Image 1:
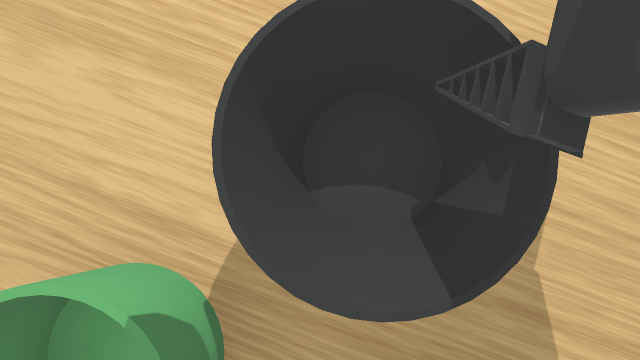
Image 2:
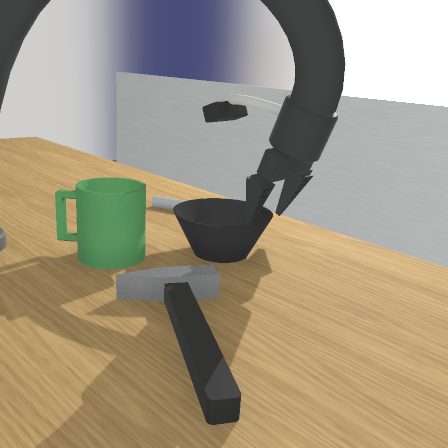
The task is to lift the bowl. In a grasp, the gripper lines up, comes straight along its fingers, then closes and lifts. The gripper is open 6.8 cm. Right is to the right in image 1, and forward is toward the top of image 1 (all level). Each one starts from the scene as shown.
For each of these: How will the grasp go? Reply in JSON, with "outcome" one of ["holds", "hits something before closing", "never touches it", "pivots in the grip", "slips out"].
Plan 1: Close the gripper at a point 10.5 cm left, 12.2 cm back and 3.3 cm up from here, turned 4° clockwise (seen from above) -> {"outcome": "hits something before closing"}
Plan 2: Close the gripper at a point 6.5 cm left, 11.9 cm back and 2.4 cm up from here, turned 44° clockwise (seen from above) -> {"outcome": "never touches it"}
